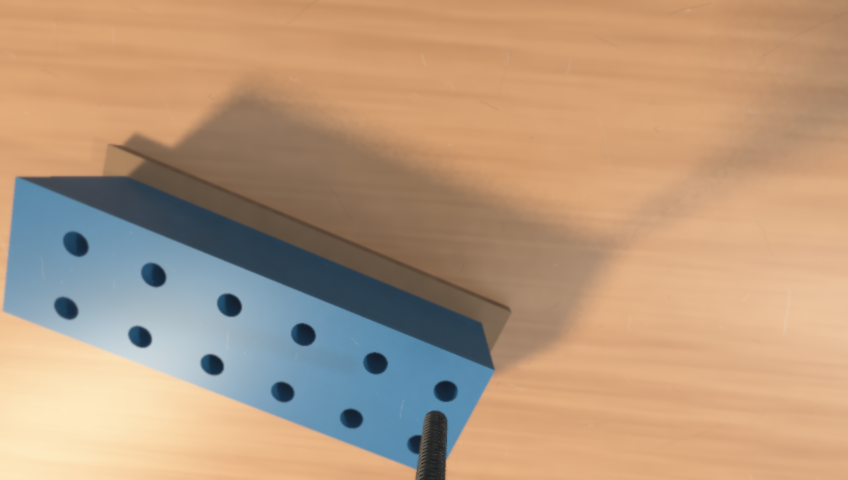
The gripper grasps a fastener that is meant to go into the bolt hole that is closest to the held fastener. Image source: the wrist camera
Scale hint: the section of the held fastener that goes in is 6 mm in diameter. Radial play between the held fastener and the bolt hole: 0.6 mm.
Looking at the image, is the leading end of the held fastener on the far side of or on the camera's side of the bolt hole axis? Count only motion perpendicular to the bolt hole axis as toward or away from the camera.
Camera's side

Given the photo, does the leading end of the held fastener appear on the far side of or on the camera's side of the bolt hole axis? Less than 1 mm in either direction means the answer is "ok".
Camera's side

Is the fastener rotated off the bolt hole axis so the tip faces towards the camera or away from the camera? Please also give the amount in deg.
Away, 5°

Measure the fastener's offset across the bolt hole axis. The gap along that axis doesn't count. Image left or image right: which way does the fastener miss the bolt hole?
Image left

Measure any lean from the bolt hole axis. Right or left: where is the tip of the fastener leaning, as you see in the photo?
right
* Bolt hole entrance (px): [445, 391]
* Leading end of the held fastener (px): [435, 420]
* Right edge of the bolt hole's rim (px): [458, 391]
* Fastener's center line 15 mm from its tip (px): [431, 469]
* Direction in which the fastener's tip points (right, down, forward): [0.09, -0.15, 0.98]
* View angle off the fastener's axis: 37°

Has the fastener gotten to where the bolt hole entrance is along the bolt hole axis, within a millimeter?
No
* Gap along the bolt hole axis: 13.5 mm
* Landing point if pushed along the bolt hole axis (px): [436, 385]
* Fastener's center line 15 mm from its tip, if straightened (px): [434, 474]
